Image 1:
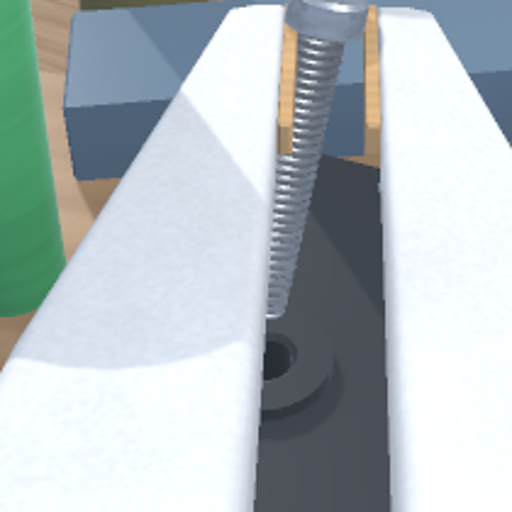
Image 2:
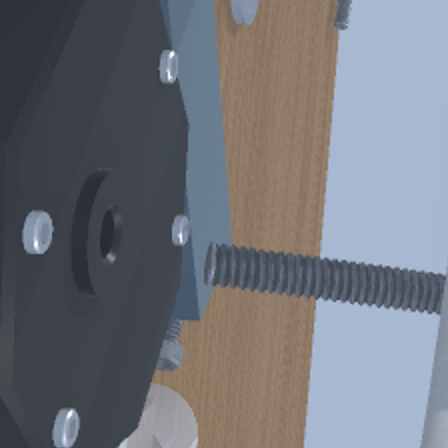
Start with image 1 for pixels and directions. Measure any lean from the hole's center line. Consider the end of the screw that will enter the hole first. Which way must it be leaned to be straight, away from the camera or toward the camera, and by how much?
Away from the camera, 16°

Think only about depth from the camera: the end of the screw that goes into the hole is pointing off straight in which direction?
Toward the camera

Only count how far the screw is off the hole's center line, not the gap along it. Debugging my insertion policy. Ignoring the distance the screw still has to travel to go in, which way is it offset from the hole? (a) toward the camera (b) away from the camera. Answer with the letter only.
a

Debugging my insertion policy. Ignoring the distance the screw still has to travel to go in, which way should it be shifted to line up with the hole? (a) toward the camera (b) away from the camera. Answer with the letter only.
b

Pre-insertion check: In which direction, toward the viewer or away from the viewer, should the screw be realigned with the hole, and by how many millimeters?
Away from the viewer, 4.5 mm

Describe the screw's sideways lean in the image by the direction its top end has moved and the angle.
Right, 15°

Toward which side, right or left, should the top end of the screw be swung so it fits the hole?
left

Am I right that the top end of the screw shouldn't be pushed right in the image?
Yes
